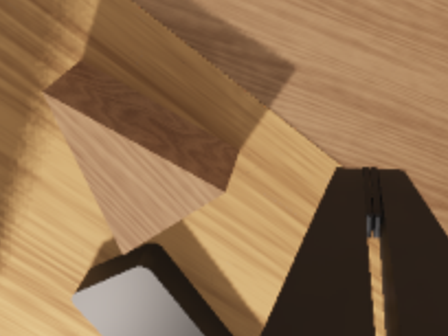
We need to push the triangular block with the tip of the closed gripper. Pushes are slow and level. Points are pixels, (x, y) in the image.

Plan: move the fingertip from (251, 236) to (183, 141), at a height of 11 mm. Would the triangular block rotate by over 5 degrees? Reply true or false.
true

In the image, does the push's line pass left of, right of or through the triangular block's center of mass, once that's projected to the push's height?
Right of it

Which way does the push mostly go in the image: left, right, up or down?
up
